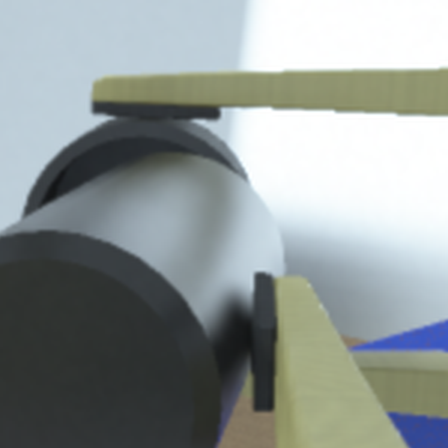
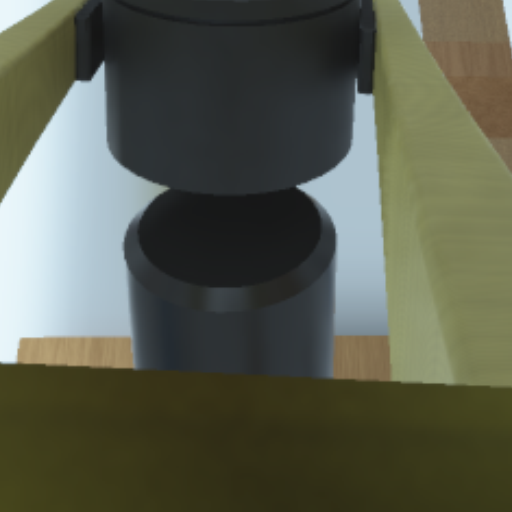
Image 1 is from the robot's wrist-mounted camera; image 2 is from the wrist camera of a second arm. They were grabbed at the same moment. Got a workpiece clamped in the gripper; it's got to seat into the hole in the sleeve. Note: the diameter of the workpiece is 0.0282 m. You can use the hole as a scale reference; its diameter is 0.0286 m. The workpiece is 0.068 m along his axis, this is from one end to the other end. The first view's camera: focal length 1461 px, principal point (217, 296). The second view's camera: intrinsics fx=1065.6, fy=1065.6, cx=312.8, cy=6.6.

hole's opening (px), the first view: (140, 243)
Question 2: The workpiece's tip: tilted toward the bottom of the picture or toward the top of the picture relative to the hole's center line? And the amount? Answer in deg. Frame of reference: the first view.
up, 1°
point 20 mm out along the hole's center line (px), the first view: (130, 266)
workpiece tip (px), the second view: (230, 225)
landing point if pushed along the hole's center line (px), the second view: (231, 150)
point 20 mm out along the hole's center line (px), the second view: (229, 261)
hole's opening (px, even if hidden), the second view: (230, 132)
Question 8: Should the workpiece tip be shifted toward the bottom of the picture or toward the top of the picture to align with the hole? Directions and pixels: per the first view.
up
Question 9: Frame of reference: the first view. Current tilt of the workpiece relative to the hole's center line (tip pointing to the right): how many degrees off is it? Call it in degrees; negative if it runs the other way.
7
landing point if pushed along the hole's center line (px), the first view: (178, 249)
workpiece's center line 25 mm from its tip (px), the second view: (234, 365)
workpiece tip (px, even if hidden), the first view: (174, 262)
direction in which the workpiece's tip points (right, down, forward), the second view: [0.01, -0.89, -0.45]
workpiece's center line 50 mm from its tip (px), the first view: (92, 353)
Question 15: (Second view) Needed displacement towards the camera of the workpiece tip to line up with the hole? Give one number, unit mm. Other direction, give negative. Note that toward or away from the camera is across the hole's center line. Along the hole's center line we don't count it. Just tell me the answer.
-5
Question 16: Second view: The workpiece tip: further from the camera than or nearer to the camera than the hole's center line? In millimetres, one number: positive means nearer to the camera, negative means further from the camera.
5
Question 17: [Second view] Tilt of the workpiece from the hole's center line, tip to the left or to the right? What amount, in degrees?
left, 2°
